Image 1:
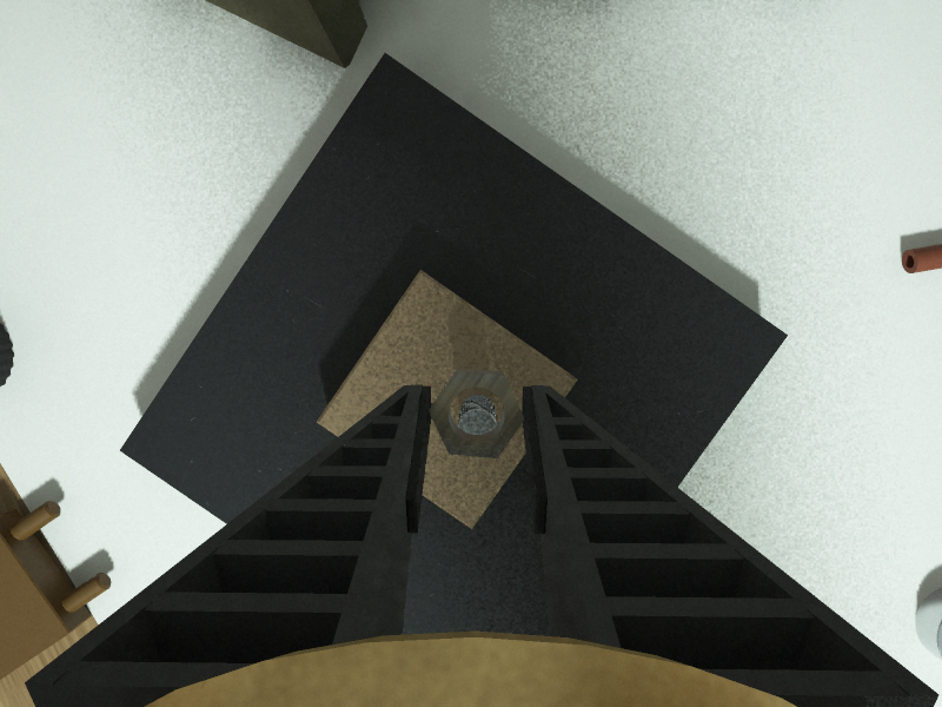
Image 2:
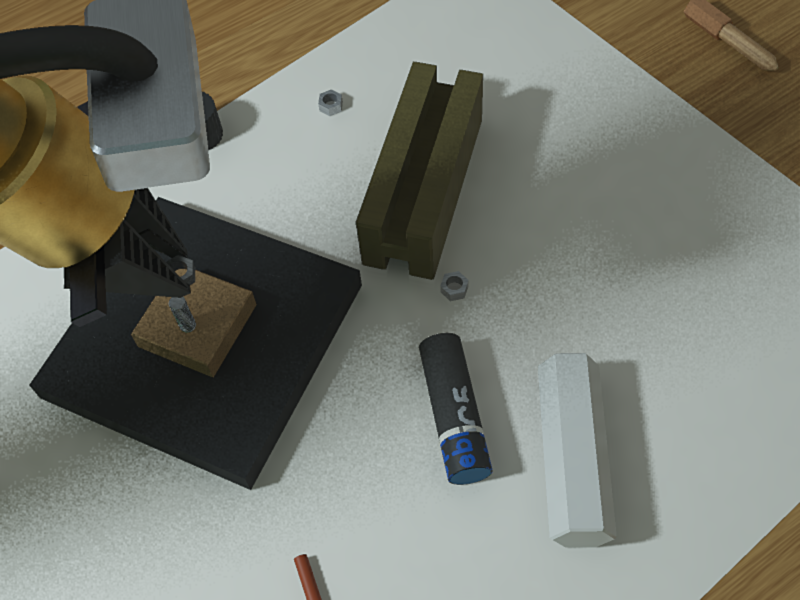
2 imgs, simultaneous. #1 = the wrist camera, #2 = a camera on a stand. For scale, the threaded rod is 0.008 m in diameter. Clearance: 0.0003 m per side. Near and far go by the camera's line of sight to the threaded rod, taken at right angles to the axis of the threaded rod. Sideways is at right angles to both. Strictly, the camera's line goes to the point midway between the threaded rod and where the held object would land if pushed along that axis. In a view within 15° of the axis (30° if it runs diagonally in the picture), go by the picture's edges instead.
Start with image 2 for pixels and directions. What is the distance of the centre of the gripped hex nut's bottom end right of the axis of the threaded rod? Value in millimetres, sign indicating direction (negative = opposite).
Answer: +6.4
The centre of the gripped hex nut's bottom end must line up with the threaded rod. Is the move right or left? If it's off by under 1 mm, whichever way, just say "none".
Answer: left
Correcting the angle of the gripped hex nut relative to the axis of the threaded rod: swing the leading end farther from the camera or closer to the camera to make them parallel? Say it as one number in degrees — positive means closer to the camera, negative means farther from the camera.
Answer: 0
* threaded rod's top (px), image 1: [477, 428]
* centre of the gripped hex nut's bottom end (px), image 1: [476, 408]
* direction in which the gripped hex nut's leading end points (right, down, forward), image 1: [0.02, -0.05, 1.00]
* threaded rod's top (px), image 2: [176, 301]
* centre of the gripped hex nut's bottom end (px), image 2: [181, 277]
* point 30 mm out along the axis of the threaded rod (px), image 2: [160, 267]
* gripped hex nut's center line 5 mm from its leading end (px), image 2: [178, 271]
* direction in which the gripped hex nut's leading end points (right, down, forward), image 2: [0.05, 0.51, 0.86]
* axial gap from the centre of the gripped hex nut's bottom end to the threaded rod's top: 19.5 mm
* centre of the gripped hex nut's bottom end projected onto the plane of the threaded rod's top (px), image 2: [191, 298]
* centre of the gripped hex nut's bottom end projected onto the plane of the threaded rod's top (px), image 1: [476, 394]
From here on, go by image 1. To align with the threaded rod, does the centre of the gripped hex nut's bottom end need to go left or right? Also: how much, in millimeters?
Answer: 0.2 mm right
